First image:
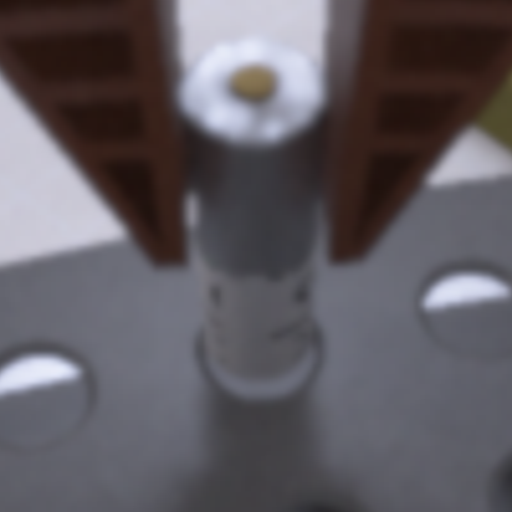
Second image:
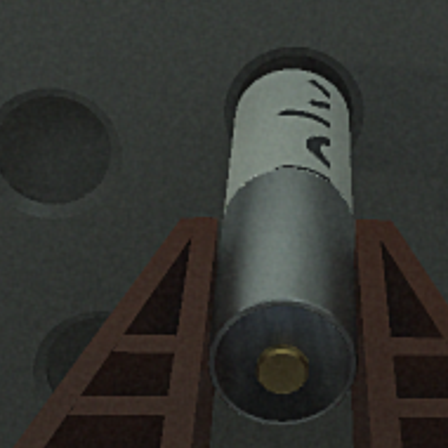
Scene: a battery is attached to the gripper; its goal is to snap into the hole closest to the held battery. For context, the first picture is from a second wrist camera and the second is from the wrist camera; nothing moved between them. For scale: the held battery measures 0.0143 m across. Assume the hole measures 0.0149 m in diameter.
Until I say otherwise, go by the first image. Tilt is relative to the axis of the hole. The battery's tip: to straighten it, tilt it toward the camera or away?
Toward, by 6°.

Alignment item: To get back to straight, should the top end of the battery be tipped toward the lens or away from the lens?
The top end should be tipped 6° away from the lens.

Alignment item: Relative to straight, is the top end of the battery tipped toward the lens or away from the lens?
The top end is tipped 6° toward the lens.
